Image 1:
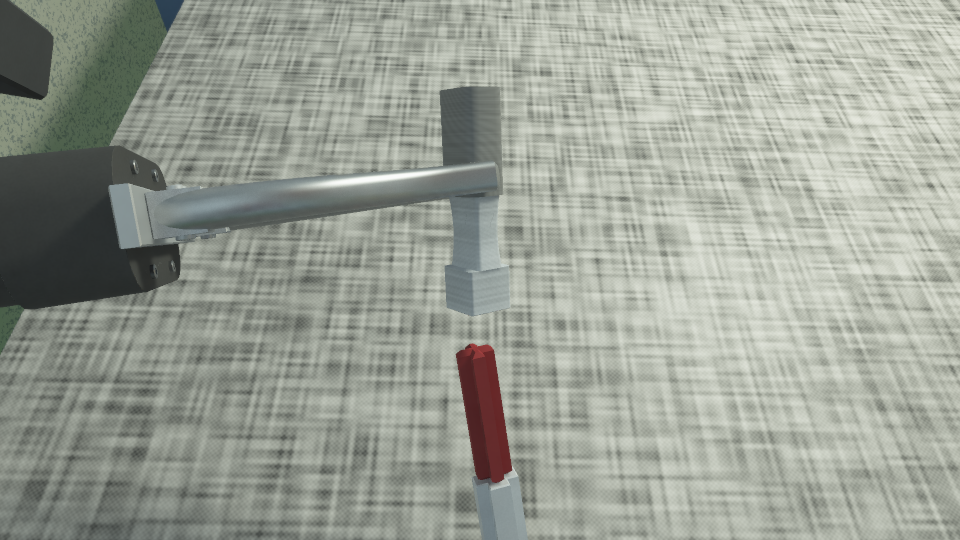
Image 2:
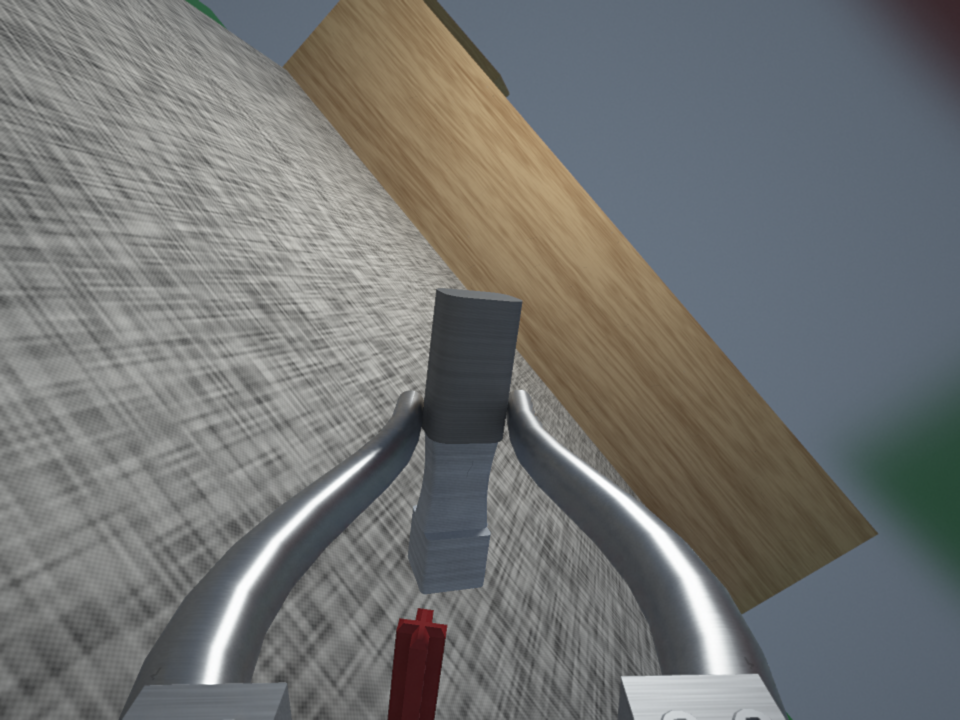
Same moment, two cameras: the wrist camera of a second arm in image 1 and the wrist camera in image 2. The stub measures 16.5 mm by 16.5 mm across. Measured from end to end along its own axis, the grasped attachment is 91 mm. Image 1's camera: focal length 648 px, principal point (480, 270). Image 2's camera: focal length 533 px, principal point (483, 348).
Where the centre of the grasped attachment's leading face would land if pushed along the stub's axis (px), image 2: (438, 616)
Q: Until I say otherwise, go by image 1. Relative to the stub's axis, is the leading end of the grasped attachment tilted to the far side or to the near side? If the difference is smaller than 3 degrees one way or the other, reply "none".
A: none
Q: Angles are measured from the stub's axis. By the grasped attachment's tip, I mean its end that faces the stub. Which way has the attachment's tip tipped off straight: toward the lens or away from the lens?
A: Toward the lens, by 2°.
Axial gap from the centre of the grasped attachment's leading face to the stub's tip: 19.2 mm
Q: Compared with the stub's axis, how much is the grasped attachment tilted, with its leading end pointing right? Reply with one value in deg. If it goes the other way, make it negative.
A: -6
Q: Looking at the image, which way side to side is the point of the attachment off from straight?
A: Left
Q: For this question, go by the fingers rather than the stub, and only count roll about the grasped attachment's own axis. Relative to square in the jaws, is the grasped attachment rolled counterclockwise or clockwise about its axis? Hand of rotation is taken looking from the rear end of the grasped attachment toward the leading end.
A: Counterclockwise
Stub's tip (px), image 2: (422, 623)
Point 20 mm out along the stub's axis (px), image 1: (467, 305)
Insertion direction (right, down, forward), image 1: [0.15, 0.96, 0.23]
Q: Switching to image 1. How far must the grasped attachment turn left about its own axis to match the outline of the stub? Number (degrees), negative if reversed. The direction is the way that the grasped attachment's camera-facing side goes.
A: 22
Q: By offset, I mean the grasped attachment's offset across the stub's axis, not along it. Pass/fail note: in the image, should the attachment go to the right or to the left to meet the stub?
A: To the left
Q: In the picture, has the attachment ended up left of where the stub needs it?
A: No
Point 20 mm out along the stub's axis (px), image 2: (428, 575)
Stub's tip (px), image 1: (474, 347)
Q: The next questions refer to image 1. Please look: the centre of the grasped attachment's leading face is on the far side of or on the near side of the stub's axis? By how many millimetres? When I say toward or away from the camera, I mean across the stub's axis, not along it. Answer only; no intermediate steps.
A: 4.0 mm to the near side
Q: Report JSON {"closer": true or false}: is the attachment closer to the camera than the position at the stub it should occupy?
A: {"closer": true}
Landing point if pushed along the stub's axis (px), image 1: (484, 349)
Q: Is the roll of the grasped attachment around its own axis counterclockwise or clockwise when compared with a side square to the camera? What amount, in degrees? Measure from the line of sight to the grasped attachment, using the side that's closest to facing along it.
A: 34 degrees counterclockwise
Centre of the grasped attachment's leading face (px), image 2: (444, 570)
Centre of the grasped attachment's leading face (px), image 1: (478, 307)
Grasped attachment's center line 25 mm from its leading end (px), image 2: (453, 501)
